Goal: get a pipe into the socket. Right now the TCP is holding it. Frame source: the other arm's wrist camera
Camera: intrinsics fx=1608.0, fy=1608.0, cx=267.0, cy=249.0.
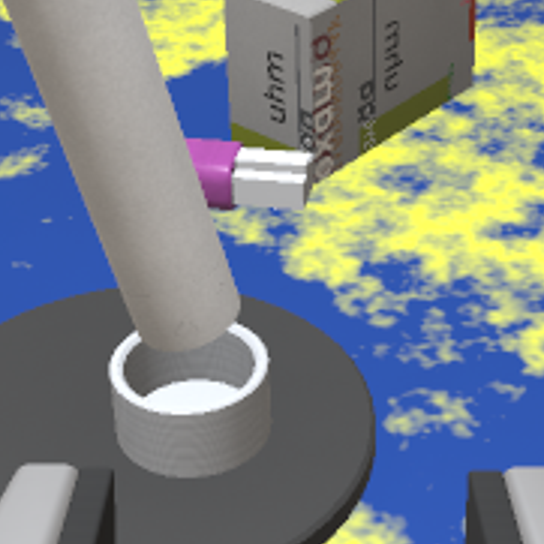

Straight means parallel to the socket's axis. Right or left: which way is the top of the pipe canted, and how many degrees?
Left, 12 degrees

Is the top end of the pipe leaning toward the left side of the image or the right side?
Left side

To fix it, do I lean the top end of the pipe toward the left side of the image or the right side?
Right side

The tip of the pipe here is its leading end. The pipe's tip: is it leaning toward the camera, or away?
away

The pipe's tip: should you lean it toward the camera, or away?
toward

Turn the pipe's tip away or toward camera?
toward

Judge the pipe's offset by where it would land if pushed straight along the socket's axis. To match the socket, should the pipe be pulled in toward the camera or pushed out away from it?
Pulled in

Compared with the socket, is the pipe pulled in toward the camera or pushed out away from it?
Pushed out
